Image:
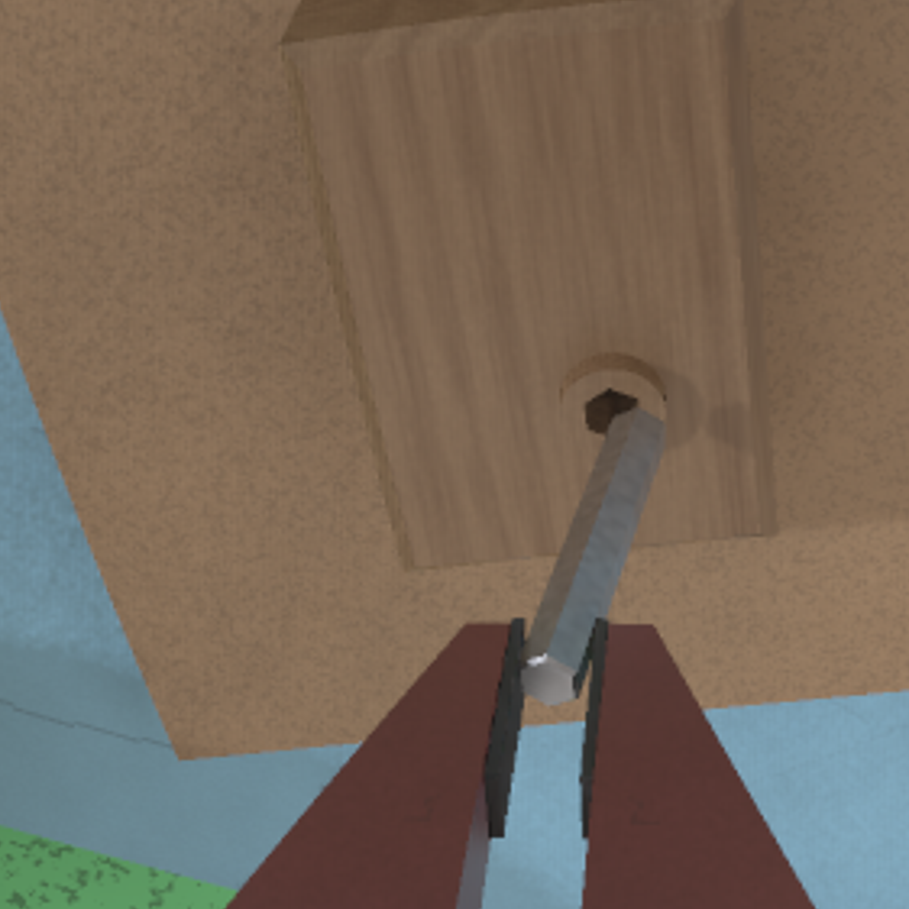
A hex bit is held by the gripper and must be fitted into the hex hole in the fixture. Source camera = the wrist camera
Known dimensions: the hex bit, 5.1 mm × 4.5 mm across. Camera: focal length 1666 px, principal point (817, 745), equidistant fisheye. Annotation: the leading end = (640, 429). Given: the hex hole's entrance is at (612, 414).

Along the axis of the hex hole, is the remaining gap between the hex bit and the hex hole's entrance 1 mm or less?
no

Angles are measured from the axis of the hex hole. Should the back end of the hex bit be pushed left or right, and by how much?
Right, 13°

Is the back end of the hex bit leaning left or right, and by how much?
Left, 13°
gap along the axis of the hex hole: 3.7 mm

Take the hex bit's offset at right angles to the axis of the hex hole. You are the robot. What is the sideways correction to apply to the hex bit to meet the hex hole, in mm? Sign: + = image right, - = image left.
-2.4 mm
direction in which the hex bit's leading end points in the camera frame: [0.13, -0.71, 0.69]
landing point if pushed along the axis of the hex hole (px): (639, 405)

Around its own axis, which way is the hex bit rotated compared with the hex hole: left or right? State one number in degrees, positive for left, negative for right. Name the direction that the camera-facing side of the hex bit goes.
-5
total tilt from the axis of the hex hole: 13°
